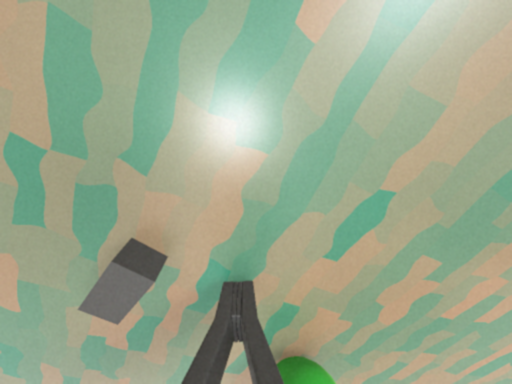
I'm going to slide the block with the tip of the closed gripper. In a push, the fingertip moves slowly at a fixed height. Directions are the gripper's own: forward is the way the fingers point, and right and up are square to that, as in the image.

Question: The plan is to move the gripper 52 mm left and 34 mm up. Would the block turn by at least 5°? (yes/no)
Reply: yes

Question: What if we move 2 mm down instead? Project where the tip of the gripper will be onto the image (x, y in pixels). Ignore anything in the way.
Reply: (239, 296)

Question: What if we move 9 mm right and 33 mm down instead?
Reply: (254, 324)
